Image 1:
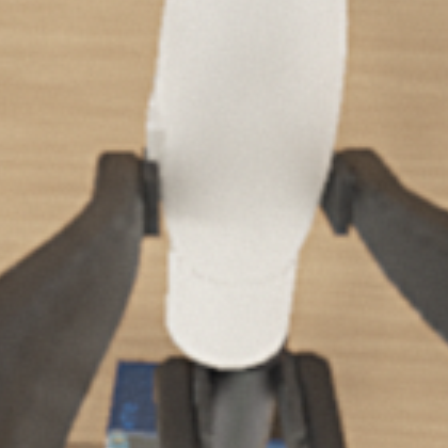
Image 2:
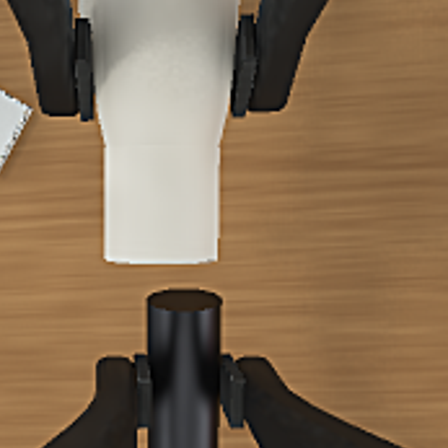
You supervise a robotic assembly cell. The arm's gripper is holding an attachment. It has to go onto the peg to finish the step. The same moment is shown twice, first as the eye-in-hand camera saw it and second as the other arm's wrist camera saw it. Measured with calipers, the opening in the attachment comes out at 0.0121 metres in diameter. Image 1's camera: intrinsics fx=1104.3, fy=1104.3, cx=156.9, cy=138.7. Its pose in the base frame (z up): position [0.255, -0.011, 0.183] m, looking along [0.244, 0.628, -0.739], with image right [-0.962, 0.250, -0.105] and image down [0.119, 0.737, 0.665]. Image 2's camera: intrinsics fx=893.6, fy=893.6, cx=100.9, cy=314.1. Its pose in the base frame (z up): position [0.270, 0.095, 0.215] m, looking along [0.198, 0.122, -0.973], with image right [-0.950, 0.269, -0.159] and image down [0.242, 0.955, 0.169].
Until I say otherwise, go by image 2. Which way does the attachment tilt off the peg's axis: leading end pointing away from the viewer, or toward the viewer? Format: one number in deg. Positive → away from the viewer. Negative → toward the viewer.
-11

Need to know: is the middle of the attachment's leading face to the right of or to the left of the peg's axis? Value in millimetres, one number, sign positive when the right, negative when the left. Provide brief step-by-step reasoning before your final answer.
Leading end at (161, 259), peg at (184, 299)
Gap along the axis ≈ 6.5 mm
Pushed straight on, it lands at (161, 302)
Its miss has a component of 23.0 px to the left
Scale that way ≈ 6.77 px/mm
Offset = 23.0 / 6.77 = 3.4 mm
Answer: -3.4

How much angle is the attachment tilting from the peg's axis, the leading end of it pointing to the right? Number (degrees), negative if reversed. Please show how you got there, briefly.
Leading end at (161, 259)
30 mm back along its center line: (162, 46)
If it were straight, that would be at (160, 44)
The difference has a component of 1.8 px to the right
At about 7.29 px/mm, that's 1.8 / 7.29 = 0.2 mm
Its tail end leans asin(0.2 / 30) = 0° that way
Answer: 0
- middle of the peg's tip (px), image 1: (248, 335)
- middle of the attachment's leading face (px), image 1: (227, 320)
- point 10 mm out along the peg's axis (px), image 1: (253, 299)
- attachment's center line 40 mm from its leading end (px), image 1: (248, 89)
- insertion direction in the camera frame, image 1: [-0.01, 0.63, 0.78]
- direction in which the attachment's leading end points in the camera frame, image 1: [-0.02, 0.76, 0.64]
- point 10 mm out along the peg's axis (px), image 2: (184, 234)
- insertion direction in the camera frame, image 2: [0.02, 0.95, 0.32]
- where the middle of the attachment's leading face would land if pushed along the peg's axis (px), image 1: (224, 343)
